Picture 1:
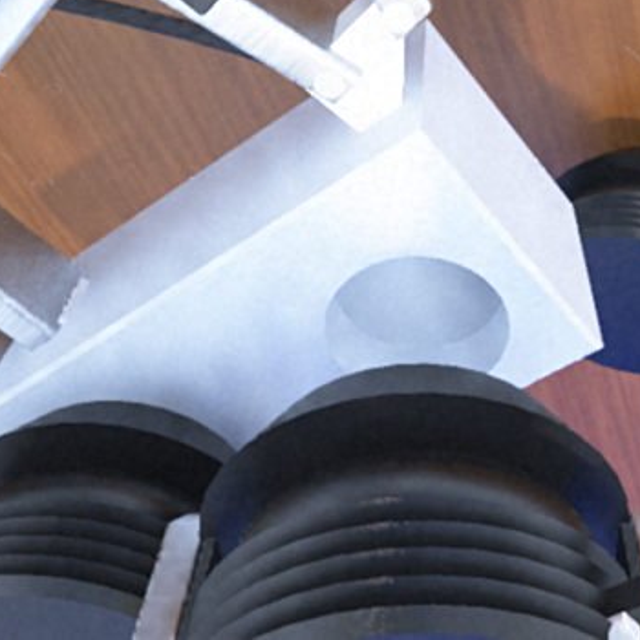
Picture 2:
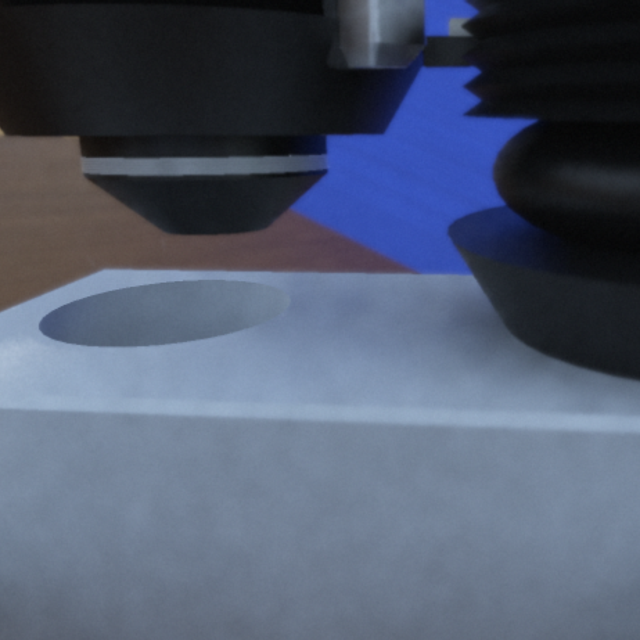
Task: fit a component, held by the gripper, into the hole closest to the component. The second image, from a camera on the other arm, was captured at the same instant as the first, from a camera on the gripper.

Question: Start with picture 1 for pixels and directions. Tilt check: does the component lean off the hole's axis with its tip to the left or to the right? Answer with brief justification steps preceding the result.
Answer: Tip at (416, 407)
30 mm back along its center line: (416, 591)
If it were straight, that would be at (409, 585)
The difference has a component of 7.8 px to the right
At about 7.81 px/mm, that's 7.8 / 7.81 = 1.0 mm
Its rear end leans asin(1.0 / 30) = 2° that way, so its tip points to the left
So: left
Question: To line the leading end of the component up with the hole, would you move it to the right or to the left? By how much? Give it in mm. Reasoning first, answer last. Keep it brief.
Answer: Tip at (416, 407), hole at (417, 330)
Gap along the axis ≈ 9.2 mm
Pushed straight in, it lands at (418, 365)
Its miss has a component of 2.3 px to the right
Scale that way ≈ 6.09 px/mm
Offset = 2.3 / 6.09 = 0.4 mm
So: left, 0.4 mm
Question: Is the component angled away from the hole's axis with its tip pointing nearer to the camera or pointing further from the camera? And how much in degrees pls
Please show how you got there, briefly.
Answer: If it were straight, the component would be seen about 47° from end-on
It's seen about 49° from end-on
Its rear end leans 49 - 47 = 2° further from the camera, so its tip points nearer to the camera
So: nearer, 2°
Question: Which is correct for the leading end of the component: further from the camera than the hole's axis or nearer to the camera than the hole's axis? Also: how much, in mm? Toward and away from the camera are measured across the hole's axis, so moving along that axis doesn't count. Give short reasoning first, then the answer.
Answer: Picture 1: tip at (416, 407), hole at (417, 330)
Picture 2: tip at (216, 229), hole at (171, 308)
Let g be the gap along the axis, d the offset away from picture 1's camera, and s the offset to the right in picture 1
s ≈ 0.4 mm
In picture 1 it looks 11.8 mm out along the axis: 0.67 g + 0.74 d = 11.8
In picture 2 it looks 9.7 mm out along the axis: 0.97 g + 0.1 d + 0.24 s = 9.7
Solving: g = 9.1 mm, d = 7.7 mm
So: further, 7.7 mm
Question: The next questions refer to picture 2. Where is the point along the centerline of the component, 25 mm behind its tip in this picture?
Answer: (198, 25)
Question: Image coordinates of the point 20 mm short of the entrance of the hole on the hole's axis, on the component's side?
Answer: (149, 148)
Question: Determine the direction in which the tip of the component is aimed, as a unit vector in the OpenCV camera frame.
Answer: [0.01, 0.97, 0.26]
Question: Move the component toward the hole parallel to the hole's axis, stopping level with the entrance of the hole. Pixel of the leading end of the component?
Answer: (223, 296)
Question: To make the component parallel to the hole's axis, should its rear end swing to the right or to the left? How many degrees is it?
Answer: left, 1°
